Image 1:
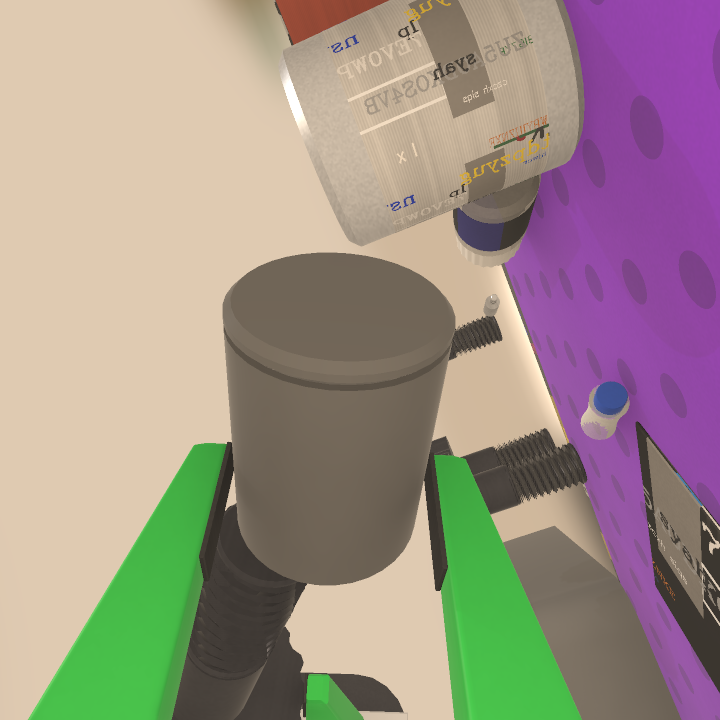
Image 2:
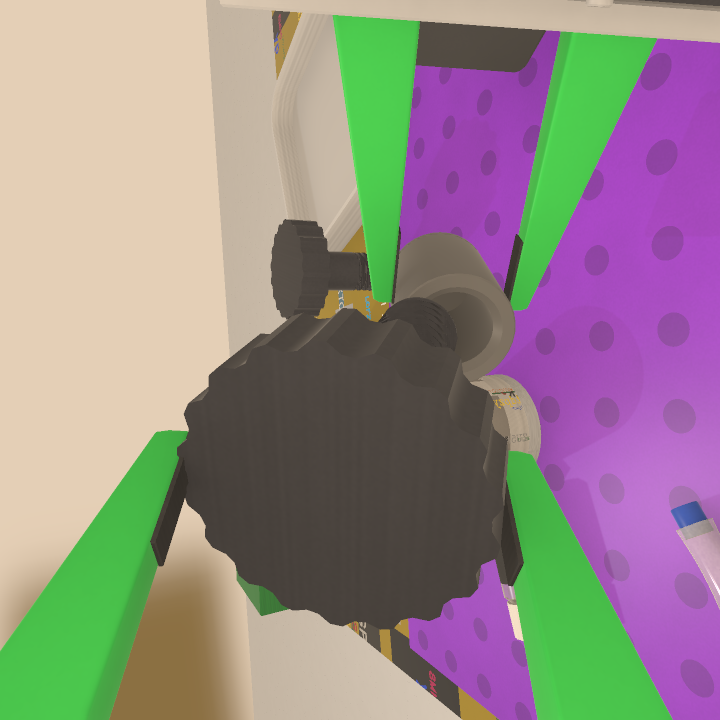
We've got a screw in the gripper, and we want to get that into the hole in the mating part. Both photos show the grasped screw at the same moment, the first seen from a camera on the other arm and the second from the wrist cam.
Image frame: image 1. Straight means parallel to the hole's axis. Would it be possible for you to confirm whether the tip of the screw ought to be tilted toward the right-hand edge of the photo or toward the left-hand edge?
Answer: It ought to be tilted toward the left-hand edge.
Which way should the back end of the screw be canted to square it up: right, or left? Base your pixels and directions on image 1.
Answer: It should be canted right.
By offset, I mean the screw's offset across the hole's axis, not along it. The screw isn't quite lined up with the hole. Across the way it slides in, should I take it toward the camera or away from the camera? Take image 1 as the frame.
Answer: away
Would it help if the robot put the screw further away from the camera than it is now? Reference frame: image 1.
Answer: Yes
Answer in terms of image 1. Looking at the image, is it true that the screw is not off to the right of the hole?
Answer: Yes
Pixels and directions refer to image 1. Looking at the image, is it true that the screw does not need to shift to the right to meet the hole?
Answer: No
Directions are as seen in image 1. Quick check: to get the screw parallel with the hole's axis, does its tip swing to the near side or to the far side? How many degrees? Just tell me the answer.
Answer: Near side, 1°
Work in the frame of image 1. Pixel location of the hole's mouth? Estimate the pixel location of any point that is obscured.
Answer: (327, 507)
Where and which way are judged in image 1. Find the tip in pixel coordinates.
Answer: (269, 536)
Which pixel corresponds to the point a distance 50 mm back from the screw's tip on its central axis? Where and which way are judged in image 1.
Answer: (212, 673)
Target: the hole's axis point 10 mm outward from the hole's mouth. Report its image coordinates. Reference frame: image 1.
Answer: (325, 542)
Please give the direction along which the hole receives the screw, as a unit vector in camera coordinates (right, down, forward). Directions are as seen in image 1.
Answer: [0.08, -0.81, -0.58]
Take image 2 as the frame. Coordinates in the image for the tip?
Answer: (418, 333)
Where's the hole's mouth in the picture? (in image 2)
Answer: (454, 332)
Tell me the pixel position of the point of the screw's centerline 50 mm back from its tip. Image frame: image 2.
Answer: (362, 436)
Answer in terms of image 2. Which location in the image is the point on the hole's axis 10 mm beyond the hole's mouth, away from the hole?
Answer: (460, 349)
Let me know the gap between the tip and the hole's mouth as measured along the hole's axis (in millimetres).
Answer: 6.7 mm
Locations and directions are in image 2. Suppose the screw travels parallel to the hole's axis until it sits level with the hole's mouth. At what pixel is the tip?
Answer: (416, 323)
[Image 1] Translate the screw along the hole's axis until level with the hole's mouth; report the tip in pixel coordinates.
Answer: (269, 512)
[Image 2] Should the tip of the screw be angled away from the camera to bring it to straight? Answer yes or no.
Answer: no
